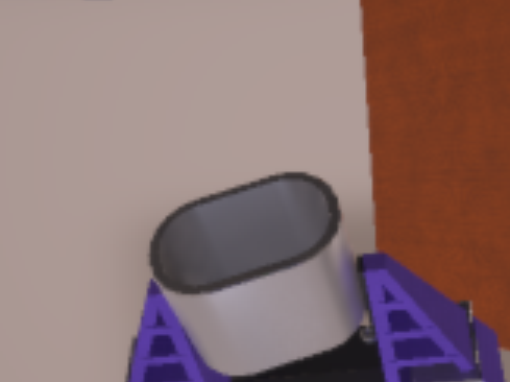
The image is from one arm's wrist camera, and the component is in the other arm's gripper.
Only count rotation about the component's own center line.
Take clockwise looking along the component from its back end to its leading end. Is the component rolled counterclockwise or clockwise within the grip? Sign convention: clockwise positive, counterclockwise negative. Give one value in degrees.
+13
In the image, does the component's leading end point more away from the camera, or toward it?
Toward
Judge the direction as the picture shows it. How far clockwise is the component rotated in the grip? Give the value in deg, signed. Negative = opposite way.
-13
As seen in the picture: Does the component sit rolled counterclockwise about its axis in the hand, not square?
Yes
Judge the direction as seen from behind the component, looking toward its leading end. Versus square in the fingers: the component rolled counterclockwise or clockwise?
Clockwise
